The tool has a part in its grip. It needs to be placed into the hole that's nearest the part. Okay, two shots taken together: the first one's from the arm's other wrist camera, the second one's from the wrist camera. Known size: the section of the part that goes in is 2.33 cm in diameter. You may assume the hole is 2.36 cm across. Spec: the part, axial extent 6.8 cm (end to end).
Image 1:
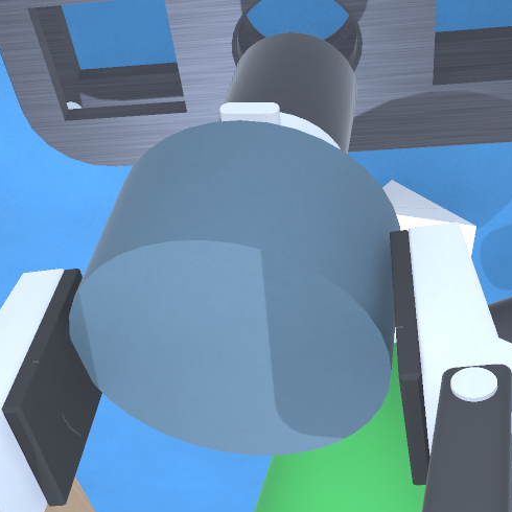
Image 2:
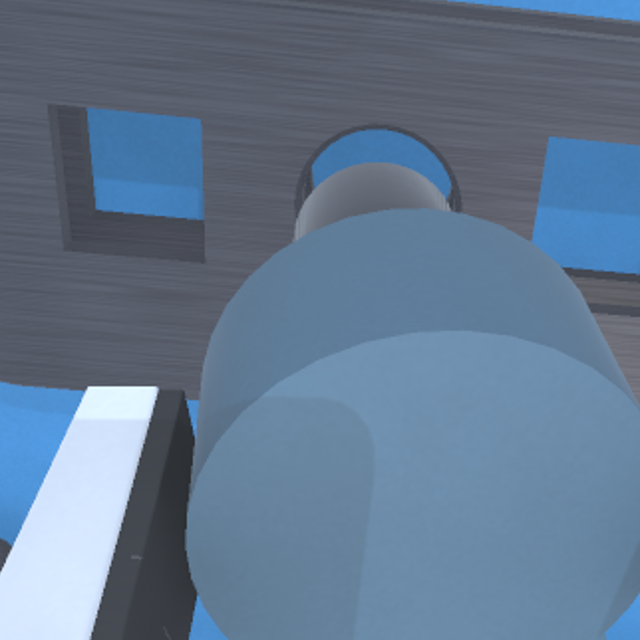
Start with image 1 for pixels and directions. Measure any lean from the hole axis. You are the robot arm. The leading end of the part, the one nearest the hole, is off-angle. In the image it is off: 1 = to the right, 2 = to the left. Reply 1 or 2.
1

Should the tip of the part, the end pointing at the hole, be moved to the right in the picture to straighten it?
No

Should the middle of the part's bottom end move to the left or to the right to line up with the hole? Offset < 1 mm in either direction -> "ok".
ok

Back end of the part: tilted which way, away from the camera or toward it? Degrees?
Toward the camera, 2°

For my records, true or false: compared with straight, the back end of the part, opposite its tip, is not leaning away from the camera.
True

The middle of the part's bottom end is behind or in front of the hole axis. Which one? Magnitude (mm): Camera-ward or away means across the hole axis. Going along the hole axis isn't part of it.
0.0 mm
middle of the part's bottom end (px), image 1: (295, 86)
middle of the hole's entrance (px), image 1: (296, 48)
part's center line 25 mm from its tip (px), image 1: (274, 168)
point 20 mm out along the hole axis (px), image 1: (295, 109)
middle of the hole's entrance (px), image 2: (378, 210)
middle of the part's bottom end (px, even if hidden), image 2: (375, 240)
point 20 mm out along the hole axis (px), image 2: (373, 259)
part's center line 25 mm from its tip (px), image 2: (391, 323)
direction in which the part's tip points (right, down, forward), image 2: [-0.11, -0.63, 0.77]
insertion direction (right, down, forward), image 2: [0.00, -0.58, 0.81]
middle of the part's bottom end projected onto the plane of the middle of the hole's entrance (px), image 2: (378, 210)
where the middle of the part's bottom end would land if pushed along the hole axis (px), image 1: (296, 48)

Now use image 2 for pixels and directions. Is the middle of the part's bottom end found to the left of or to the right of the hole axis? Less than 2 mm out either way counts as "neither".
neither
